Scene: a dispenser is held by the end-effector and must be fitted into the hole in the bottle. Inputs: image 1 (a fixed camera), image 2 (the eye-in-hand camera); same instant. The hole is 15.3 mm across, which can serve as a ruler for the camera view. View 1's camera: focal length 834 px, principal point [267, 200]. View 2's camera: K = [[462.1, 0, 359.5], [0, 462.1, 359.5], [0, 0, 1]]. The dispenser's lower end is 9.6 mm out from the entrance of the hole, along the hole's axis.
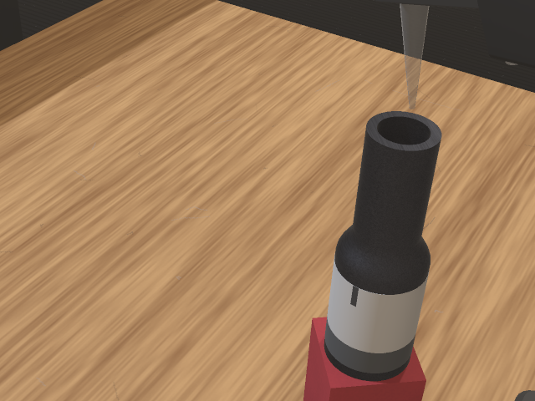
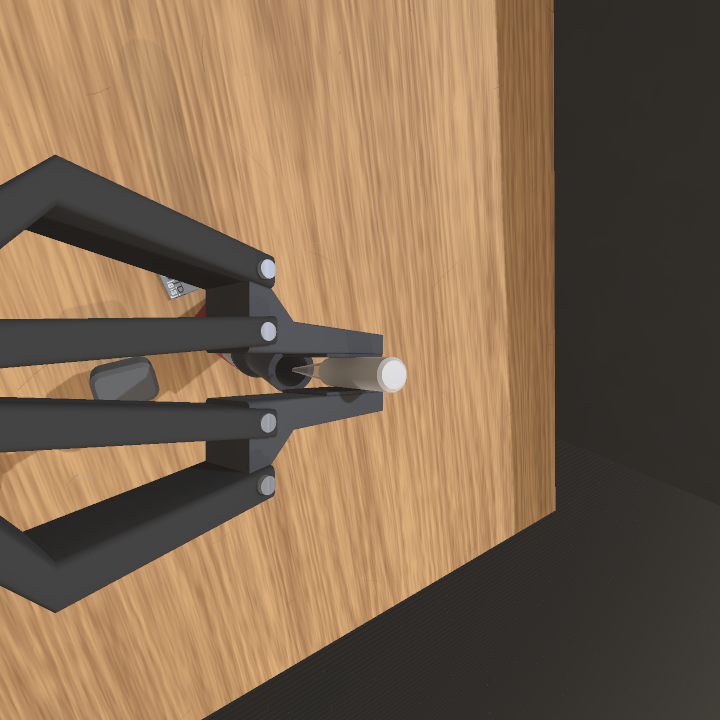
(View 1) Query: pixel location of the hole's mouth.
[403, 130]
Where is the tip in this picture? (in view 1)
[412, 107]
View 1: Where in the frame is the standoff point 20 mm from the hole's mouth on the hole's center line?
[414, 67]
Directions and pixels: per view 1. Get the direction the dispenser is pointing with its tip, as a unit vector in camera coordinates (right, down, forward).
[0.10, 0.70, 0.70]
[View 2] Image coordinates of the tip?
[293, 369]
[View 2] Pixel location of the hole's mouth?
[291, 369]
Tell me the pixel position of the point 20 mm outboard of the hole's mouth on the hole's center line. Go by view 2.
[309, 381]
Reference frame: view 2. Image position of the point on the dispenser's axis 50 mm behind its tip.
[349, 372]
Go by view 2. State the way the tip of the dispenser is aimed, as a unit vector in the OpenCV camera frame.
[-0.49, 0.00, 0.87]
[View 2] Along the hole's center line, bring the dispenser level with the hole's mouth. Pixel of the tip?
[285, 364]
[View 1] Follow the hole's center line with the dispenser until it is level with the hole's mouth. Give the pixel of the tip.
[407, 137]
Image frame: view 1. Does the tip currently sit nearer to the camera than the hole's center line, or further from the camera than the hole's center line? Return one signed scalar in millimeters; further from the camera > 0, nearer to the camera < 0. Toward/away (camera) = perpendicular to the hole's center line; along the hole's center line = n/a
-3.6
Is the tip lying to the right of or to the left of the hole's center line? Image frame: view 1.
Right
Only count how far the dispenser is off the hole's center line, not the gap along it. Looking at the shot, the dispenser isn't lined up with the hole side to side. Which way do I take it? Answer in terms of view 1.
Left
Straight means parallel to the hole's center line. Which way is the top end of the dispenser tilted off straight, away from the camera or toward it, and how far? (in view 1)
Toward the camera, 10 degrees
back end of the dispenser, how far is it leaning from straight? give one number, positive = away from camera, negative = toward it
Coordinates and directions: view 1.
-10°
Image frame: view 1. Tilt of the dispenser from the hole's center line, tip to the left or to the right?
Right
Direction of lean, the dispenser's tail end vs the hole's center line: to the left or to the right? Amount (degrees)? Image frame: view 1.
Left, 6°
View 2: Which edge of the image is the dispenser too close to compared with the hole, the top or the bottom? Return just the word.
top
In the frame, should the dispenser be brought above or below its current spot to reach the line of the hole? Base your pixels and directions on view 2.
Below
